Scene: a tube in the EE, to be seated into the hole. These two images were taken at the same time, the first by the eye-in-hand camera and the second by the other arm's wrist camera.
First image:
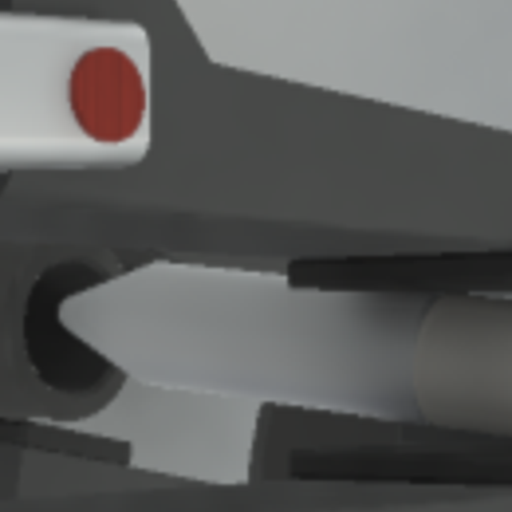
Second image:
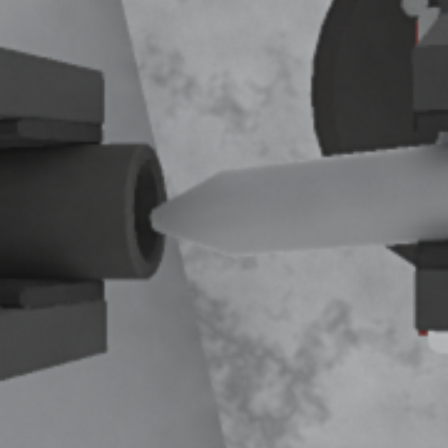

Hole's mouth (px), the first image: (76, 327)
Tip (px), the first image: (69, 312)
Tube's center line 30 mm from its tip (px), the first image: (380, 351)
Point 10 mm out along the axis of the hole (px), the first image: (167, 327)
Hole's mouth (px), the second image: (149, 211)
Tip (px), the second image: (155, 219)
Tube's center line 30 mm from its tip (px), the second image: (424, 193)
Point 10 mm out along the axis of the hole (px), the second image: (236, 210)
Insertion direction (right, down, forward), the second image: [-0.92, 0.01, 0.39]
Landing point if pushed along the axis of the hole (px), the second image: (152, 219)
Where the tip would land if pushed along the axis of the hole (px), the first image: (66, 312)
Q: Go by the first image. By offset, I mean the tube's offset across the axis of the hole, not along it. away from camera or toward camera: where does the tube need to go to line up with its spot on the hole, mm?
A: away from camera, 1.1 mm
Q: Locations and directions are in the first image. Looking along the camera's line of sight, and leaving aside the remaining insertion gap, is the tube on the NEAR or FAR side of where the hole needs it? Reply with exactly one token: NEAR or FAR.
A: NEAR
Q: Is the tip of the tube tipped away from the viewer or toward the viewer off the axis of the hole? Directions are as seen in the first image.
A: Toward
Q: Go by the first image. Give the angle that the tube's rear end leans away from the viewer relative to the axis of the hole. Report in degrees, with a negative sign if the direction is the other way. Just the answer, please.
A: 5
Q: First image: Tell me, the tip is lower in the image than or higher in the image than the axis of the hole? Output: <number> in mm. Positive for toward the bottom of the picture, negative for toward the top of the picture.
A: -1.2
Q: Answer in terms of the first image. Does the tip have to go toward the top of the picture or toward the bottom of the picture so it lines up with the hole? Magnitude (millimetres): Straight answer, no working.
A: Down, 1.2 mm
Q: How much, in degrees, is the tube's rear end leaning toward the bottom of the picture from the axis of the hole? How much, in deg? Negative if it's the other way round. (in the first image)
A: 5
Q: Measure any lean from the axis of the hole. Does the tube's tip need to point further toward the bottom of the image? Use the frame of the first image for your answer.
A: Yes
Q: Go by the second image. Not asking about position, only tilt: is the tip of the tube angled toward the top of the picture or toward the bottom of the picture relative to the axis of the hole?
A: Down
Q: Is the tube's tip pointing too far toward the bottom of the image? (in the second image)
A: Yes
